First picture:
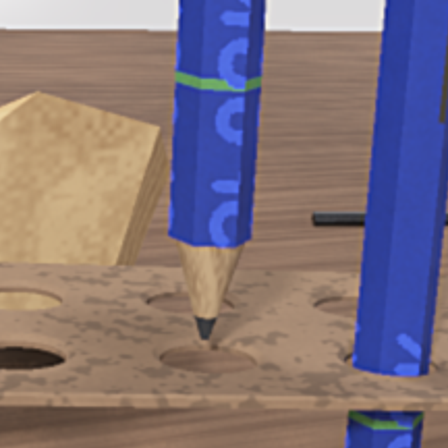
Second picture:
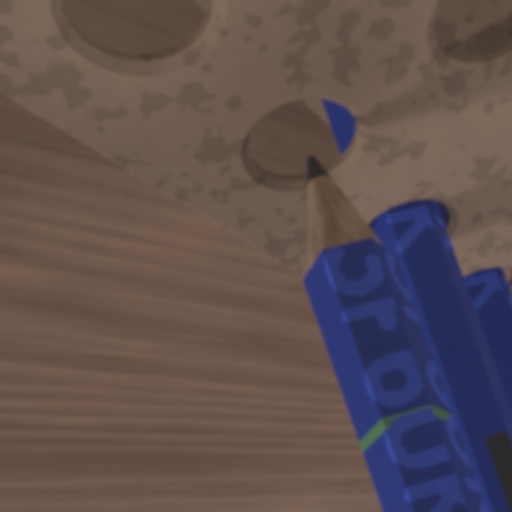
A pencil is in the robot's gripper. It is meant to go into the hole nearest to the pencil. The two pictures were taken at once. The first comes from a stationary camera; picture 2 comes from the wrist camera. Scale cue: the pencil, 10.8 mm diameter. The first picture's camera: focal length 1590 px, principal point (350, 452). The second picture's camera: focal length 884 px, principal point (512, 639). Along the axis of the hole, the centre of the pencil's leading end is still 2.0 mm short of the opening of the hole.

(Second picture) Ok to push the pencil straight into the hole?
Yes. It's lined up and straight, so slide it straight in.
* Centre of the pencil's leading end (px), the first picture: (204, 339)
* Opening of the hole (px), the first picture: (208, 354)
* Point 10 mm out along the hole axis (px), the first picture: (212, 281)
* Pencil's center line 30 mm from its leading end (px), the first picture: (217, 110)
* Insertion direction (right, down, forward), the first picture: [-0.08, 0.92, 0.37]
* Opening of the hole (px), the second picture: (306, 147)
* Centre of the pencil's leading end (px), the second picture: (311, 158)
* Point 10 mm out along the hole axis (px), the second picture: (333, 226)
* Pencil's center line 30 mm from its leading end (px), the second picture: (396, 400)
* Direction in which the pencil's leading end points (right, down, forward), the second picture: [-0.33, -0.94, 0.10]
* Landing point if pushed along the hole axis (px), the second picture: (305, 143)
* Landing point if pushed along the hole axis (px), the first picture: (203, 353)
